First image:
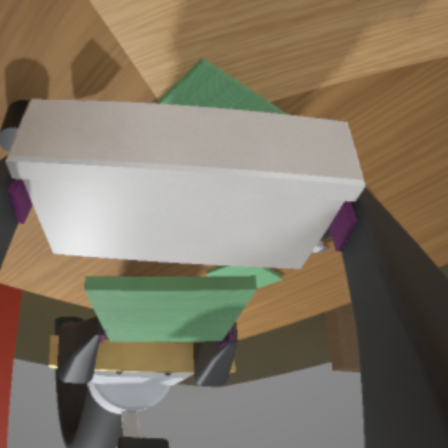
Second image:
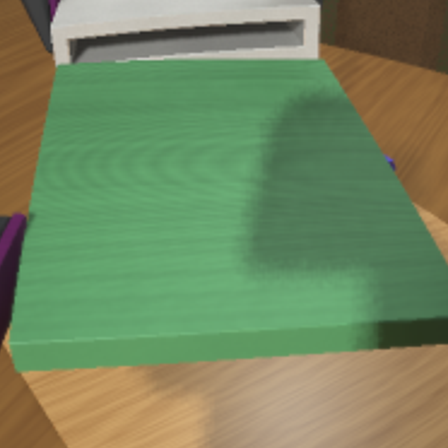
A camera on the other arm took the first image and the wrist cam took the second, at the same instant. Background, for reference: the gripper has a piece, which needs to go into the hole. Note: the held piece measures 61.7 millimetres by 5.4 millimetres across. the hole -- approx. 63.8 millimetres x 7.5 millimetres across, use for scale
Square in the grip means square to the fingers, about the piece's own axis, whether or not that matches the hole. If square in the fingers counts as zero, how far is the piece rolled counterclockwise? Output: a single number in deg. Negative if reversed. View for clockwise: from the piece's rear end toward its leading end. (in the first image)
0

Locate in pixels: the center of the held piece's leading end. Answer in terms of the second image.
(192, 69)

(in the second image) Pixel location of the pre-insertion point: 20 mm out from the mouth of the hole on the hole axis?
(194, 64)

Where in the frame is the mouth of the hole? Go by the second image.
(188, 41)

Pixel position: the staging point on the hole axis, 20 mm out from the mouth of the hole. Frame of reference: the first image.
(176, 268)

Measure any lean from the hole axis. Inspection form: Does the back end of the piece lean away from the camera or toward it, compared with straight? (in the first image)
The back end leans 4° away from the camera.

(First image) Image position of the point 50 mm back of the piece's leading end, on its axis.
(167, 319)

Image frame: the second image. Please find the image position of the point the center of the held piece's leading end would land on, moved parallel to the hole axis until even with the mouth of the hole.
(183, 35)

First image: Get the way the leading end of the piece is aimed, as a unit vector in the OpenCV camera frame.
[0.06, -0.50, -0.86]

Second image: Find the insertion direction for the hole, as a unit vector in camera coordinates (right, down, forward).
[-0.14, -0.62, 0.77]

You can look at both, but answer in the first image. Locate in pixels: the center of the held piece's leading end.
(171, 283)

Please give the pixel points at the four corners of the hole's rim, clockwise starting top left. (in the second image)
(68, 40), (304, 21), (304, 46), (71, 66)

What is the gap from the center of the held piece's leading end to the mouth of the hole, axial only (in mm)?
29.0 mm

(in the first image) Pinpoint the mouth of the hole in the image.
(179, 238)

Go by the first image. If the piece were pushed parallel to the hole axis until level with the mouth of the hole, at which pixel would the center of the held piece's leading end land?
(174, 243)

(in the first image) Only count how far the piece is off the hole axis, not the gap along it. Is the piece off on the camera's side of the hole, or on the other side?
the camera's side

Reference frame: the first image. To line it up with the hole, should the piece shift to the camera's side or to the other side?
the other side

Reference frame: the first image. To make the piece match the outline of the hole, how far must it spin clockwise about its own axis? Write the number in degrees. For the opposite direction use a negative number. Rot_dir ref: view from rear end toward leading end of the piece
-4

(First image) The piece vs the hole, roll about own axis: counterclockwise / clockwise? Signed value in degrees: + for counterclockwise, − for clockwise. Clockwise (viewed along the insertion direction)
-4

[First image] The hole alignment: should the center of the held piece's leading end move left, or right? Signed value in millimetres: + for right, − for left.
1.2

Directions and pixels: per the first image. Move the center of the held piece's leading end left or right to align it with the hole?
right

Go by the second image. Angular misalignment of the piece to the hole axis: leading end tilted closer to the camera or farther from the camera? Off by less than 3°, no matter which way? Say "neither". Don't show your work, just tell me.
closer
